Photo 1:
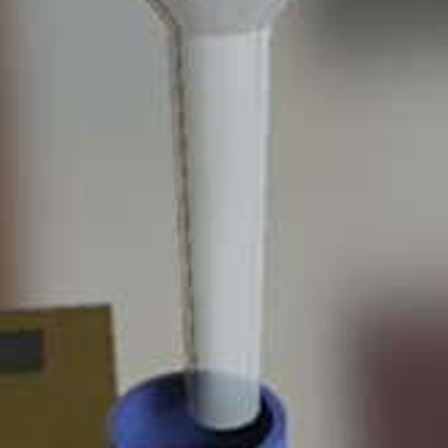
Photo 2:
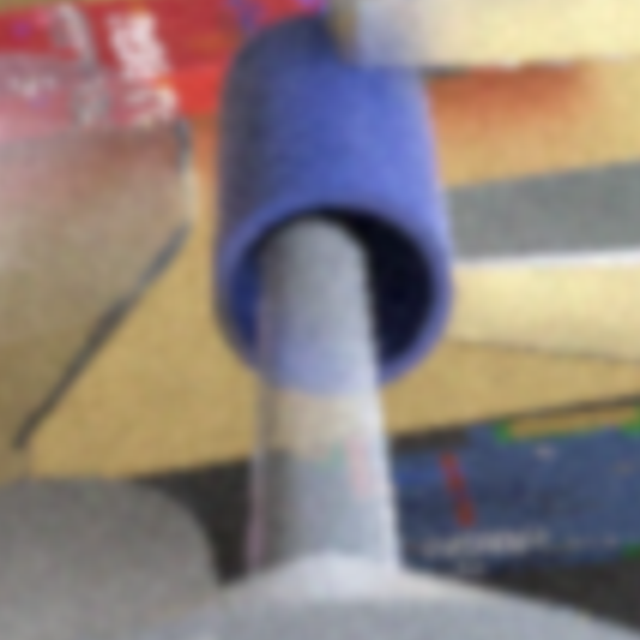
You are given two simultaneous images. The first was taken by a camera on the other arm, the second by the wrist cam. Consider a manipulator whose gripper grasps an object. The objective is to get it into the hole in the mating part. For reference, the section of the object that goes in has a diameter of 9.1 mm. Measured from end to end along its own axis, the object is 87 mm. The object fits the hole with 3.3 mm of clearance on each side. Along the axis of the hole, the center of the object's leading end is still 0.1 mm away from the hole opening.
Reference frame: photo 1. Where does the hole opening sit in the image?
(197, 418)
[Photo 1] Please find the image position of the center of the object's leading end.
(222, 407)
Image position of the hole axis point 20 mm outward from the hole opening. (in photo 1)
(193, 242)
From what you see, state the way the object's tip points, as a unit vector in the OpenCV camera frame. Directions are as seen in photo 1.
[0.01, 0.93, 0.38]
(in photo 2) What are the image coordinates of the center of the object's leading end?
(311, 265)
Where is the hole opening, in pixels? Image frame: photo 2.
(333, 294)
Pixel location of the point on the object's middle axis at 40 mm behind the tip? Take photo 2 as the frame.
(325, 609)
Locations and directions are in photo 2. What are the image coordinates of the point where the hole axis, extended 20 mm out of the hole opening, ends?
(342, 448)
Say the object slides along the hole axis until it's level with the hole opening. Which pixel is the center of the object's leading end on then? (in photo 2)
(311, 264)
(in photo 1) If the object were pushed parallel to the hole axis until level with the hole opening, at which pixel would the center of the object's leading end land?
(222, 408)
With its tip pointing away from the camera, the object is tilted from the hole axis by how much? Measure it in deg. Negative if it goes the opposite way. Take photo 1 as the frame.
0
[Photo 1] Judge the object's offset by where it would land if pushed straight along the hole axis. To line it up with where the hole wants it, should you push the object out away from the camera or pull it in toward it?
Pull in
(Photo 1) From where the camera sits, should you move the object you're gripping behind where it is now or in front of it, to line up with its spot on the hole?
In front
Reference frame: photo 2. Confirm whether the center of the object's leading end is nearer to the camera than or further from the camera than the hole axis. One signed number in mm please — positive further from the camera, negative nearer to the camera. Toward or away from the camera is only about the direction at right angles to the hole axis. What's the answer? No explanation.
-2.7
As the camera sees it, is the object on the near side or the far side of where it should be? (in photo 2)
the near side
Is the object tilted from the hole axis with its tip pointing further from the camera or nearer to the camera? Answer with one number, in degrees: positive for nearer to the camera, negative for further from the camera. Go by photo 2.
0
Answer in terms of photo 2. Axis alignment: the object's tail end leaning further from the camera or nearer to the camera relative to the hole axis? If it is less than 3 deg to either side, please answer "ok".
ok
